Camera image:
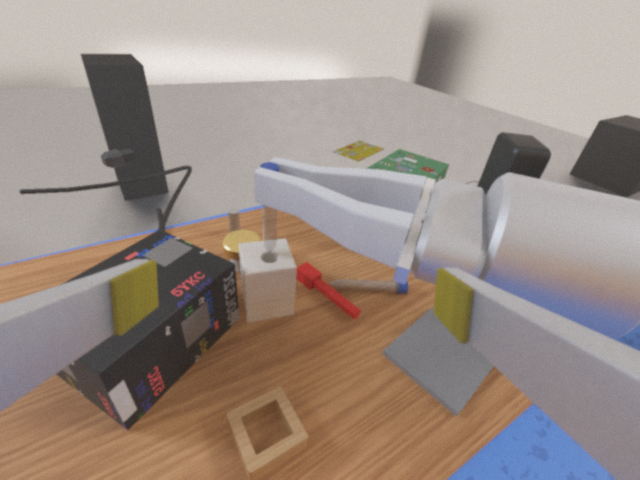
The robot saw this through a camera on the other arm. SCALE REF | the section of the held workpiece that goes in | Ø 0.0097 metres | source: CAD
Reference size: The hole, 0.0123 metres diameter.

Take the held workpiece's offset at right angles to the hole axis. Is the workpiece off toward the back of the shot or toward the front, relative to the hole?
Toward the back
